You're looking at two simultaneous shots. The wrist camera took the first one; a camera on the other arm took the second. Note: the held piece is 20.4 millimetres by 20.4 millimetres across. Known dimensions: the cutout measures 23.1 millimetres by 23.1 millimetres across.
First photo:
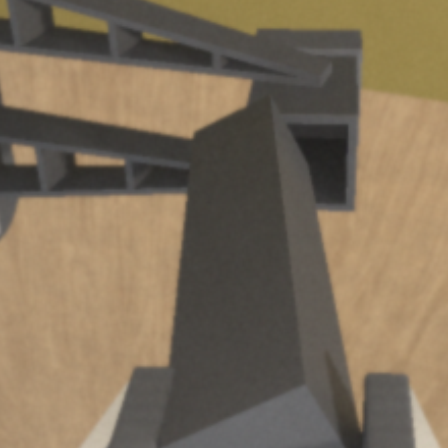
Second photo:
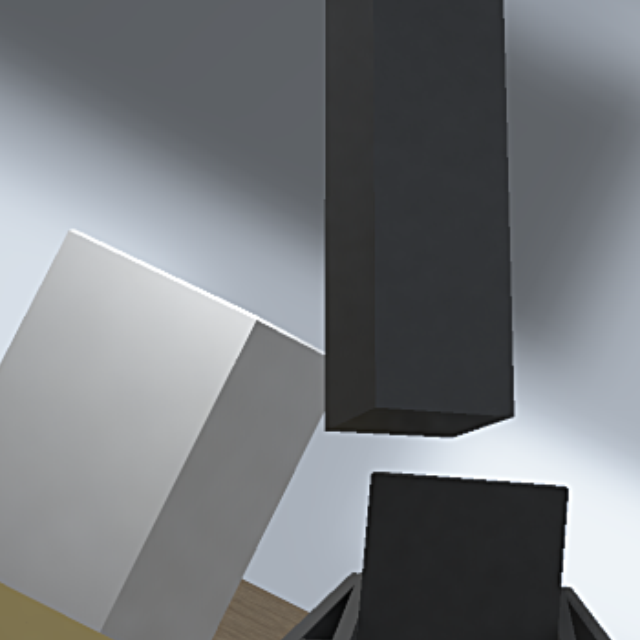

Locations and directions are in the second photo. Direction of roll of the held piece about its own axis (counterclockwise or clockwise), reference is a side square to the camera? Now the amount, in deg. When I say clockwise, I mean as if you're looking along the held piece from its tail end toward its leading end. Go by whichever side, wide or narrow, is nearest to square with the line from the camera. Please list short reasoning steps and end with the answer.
Across its leading end, its midline runs from (348, 419) to (481, 428)
Square to the camera, that would run from (344, 424) to (489, 423)
So it's rolled about 23° counterclockwise
Answer: 23° counterclockwise

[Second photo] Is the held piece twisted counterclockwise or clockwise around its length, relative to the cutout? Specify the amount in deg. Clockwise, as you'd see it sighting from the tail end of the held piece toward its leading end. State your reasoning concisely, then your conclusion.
Across its leading end, its midline runs from (348, 419) to (481, 428)
Matched to the cutout, that would run from (344, 425) to (489, 423)
So it's rolled about 26° counterclockwise
Answer: 26° counterclockwise

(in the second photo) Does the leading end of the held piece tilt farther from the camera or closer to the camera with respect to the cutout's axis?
Closer

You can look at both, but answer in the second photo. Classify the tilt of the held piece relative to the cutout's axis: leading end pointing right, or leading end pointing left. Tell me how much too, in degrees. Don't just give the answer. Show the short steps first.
Leading end at (417, 424)
50 mm back along its center line: (413, 96)
If it were straight, that would be at (446, 81)
The difference has a component of 33.5 px left
At about 6.89 px/mm, that's 33.5 / 6.89 = 4.9 mm
Its tail end leans asin(4.9 / 50) = 6° that way, so its leading end points right
Answer: 6° right

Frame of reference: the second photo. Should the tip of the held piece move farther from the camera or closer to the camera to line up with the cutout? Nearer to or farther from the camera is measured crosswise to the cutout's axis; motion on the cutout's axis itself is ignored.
Farther

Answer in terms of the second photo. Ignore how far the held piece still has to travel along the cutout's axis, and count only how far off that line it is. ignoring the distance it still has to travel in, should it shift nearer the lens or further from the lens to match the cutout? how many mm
further from the lens, 11.5 mm
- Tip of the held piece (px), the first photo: (251, 148)
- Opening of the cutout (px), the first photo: (301, 164)
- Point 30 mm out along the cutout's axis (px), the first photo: (295, 230)
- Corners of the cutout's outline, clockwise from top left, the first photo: (254, 122), (348, 124), (346, 204), (257, 202)
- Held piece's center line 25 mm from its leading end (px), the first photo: (253, 192)
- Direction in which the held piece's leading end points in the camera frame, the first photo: [-0.08, -0.44, 0.90]
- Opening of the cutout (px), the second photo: (471, 478)
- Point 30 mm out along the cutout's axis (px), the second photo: (487, 287)
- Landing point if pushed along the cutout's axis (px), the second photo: (413, 474)
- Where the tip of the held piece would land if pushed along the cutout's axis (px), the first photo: (254, 134)
